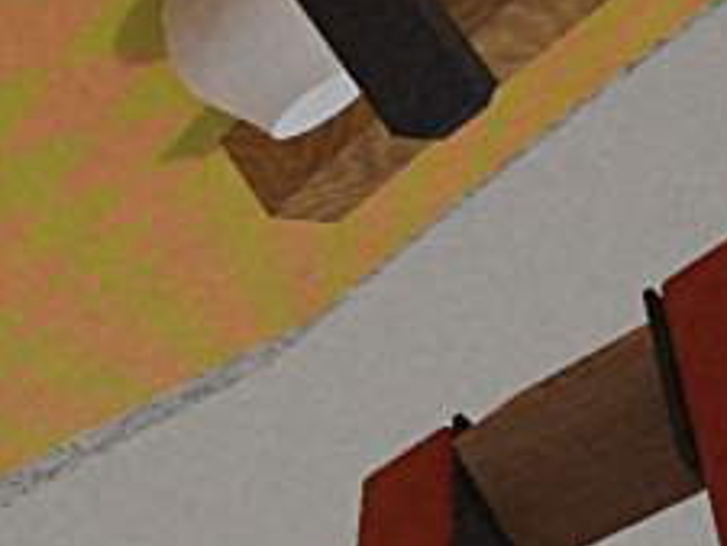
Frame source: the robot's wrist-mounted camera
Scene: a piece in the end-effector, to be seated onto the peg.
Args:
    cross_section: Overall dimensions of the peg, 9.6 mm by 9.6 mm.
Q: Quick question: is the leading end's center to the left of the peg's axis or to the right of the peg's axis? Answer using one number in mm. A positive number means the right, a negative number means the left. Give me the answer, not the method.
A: -4

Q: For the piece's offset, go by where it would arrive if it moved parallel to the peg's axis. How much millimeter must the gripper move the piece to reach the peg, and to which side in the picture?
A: 4 mm to the right

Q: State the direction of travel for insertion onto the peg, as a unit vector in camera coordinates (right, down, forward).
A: [-0.56, -0.82, -0.10]

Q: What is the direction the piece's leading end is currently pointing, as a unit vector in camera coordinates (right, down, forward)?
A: [-0.50, -0.86, -0.13]

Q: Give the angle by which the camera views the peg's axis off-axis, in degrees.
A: 78

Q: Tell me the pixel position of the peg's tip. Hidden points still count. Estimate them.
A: (457, 123)

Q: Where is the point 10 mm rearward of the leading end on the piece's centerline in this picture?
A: (621, 456)

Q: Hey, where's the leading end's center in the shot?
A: (571, 369)

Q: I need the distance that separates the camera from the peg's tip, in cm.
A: 11.6 cm

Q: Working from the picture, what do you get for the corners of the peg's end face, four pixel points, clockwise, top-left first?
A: (424, 140), (470, 105), (488, 107), (444, 140)

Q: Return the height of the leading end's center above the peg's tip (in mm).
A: 27

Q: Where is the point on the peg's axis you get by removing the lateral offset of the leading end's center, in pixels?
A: (608, 345)

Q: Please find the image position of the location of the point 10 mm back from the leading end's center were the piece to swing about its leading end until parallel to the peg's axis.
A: (626, 452)

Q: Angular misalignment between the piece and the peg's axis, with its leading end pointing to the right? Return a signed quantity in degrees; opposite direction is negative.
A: 4

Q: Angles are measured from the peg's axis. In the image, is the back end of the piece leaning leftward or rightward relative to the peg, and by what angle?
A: Leftward, 4°

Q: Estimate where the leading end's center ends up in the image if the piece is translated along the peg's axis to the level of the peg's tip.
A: (422, 149)

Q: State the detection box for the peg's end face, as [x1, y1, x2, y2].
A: [424, 105, 488, 140]

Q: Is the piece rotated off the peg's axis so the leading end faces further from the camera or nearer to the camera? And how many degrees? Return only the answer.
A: 1° nearer

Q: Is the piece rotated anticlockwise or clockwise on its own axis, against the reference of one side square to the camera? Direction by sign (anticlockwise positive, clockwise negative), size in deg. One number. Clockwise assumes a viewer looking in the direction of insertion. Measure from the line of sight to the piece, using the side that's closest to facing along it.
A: 18

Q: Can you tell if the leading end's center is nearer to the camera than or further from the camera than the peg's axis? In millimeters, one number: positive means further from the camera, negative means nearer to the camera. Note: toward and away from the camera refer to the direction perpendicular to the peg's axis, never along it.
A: 1

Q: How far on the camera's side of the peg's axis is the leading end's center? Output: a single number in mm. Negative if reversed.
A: -1

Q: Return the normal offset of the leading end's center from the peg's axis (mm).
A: 4
